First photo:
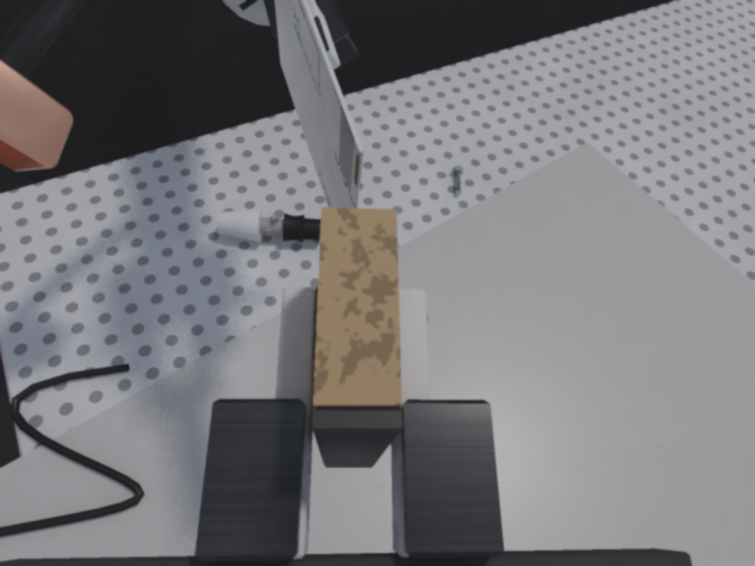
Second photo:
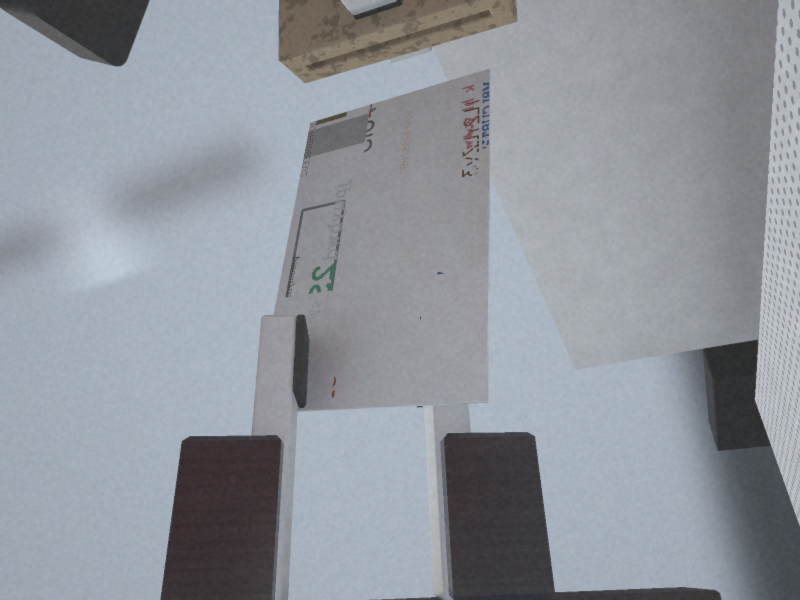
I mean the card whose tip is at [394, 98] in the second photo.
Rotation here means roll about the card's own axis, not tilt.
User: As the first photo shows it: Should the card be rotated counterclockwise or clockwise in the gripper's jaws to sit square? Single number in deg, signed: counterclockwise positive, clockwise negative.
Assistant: 30.0

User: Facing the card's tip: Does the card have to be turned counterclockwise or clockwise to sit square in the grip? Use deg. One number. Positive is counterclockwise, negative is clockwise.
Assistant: 30.0

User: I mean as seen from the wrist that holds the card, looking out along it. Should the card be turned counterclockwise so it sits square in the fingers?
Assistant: no
